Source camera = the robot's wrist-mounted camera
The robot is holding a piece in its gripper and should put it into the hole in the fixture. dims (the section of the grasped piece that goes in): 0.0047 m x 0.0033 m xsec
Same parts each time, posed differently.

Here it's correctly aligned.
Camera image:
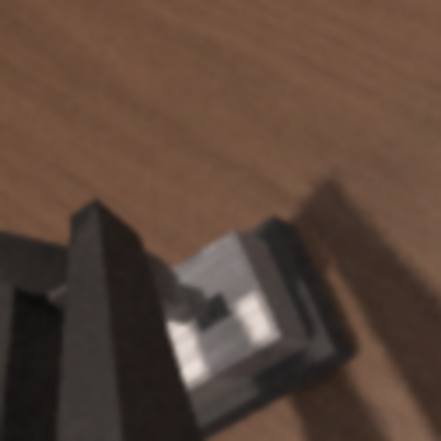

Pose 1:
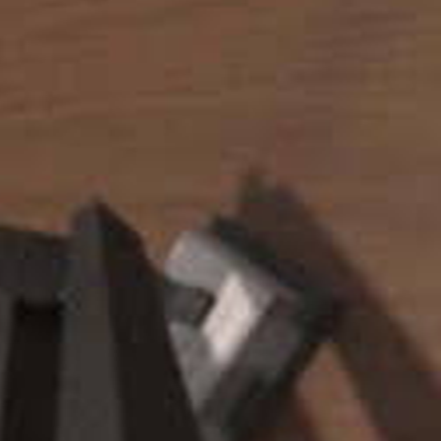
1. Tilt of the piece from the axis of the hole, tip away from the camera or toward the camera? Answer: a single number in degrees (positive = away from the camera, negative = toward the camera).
0
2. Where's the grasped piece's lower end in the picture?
(192, 306)
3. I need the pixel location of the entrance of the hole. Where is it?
(199, 308)

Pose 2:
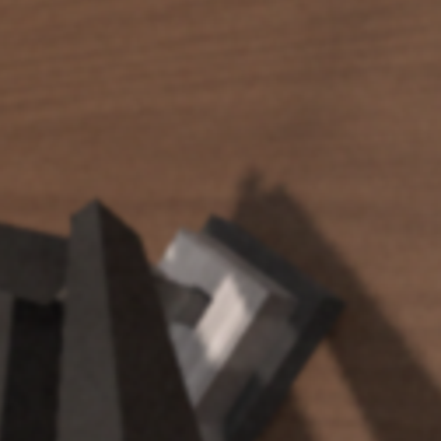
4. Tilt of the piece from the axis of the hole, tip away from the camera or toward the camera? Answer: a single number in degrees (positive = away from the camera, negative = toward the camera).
0
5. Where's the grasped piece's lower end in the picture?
(194, 307)
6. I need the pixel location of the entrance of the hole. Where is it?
(194, 307)

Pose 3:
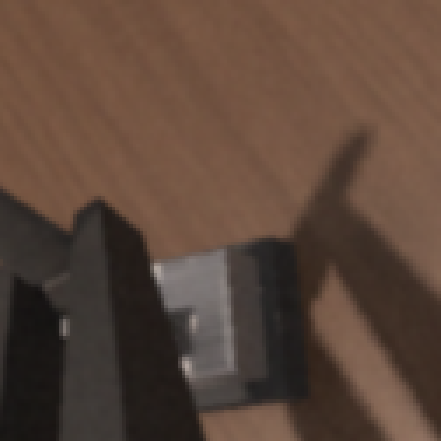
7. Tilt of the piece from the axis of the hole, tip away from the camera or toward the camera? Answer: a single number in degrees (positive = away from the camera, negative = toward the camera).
0
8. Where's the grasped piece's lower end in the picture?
(177, 348)
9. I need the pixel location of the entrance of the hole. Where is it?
(178, 322)

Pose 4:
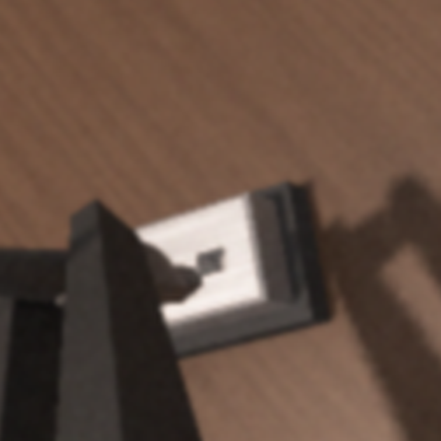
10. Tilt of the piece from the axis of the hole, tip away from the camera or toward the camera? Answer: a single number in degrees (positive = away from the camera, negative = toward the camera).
3
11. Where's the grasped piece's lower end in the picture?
(188, 285)
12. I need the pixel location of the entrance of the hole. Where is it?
(211, 262)
